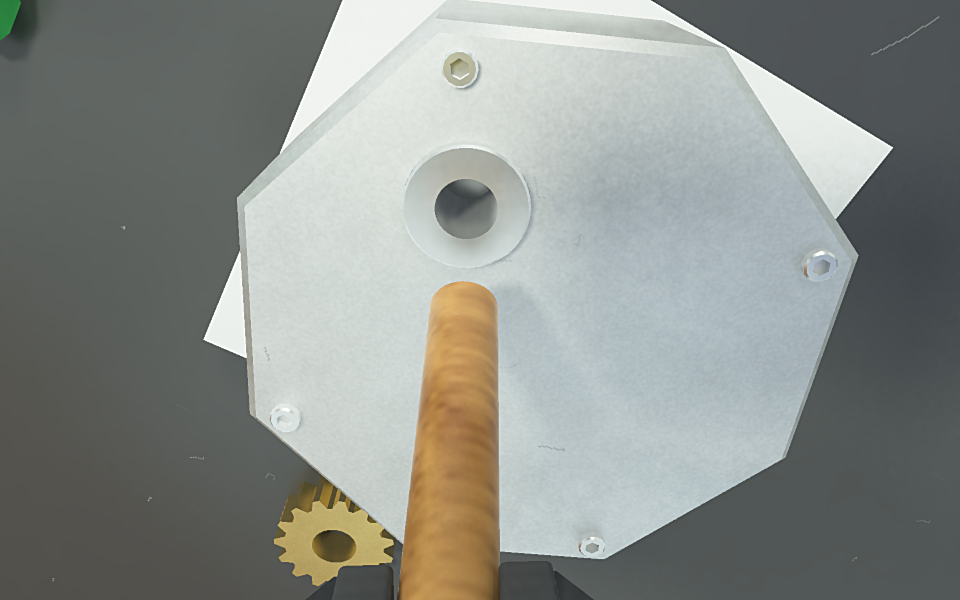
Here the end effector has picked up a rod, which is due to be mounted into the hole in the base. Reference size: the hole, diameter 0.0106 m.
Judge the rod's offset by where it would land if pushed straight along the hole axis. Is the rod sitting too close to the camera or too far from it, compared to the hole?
Too far
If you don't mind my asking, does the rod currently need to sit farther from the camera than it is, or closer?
closer
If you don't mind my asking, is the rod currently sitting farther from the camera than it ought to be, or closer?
farther
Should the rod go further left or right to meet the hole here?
left
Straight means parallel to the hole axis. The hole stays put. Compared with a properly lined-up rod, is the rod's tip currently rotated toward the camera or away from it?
The tip is rotated 11.4° toward the camera.
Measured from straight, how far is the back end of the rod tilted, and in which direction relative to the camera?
11.4°, away from the camera
